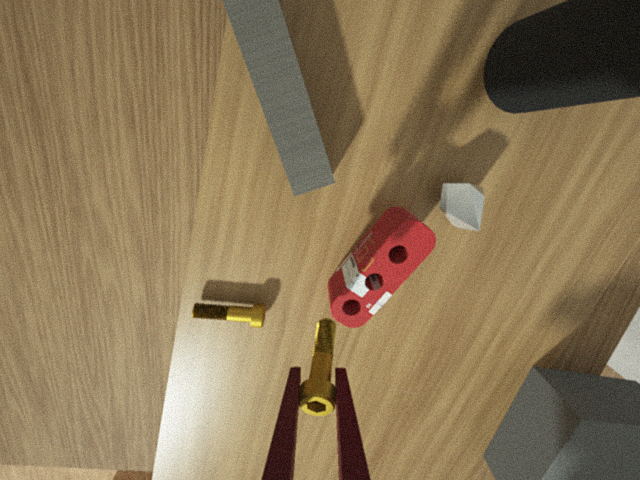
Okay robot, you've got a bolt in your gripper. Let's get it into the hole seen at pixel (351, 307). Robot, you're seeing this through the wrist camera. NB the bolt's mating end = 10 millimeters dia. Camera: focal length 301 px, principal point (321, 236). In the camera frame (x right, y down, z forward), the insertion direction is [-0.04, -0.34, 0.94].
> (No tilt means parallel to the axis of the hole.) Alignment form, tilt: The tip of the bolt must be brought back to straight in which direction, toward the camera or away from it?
The tip must be brought back 9.3° away from the camera.

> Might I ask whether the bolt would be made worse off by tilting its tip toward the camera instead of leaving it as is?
Yes

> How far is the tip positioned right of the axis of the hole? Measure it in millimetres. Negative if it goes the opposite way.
-14.8

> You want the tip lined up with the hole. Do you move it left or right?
right

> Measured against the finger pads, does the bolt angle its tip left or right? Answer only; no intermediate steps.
right
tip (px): (326, 324)
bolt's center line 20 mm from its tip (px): (322, 356)
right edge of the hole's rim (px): (361, 306)
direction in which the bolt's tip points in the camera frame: [0.11, -0.51, 0.85]
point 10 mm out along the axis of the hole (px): (354, 318)

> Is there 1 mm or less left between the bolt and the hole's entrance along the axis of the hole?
no
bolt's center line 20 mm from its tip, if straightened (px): (329, 350)
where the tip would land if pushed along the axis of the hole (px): (325, 311)
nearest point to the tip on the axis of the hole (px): (354, 320)
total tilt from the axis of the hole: 14.0°
